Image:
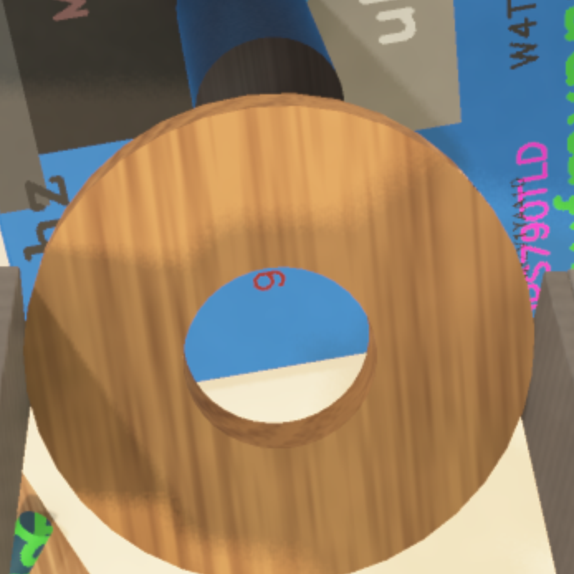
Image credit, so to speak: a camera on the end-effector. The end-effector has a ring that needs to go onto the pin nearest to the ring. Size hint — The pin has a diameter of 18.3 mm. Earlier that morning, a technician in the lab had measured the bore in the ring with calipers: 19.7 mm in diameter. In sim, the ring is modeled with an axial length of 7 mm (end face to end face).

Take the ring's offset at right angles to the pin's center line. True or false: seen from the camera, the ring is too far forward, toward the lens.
False

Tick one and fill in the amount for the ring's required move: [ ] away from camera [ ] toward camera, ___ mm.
Toward camera, 10 mm

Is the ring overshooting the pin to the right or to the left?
left

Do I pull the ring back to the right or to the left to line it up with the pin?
right

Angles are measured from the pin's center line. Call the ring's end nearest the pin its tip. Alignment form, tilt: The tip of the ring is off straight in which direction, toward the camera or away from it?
The tip is off straight by 12° away from the camera.
